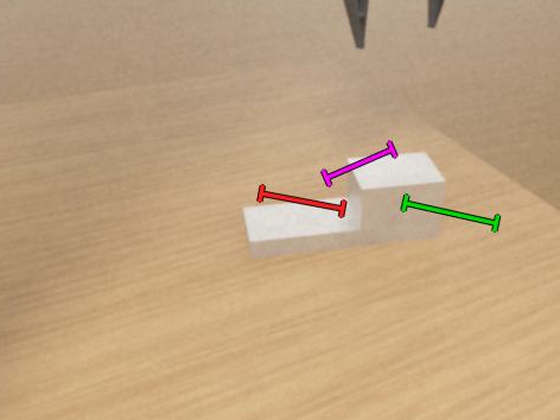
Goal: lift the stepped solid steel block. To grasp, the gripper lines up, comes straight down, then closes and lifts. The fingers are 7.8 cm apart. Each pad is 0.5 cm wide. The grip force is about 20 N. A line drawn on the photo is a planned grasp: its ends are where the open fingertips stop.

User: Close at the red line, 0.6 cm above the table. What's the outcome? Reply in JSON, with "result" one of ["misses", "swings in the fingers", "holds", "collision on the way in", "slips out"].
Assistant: {"result": "collision on the way in"}
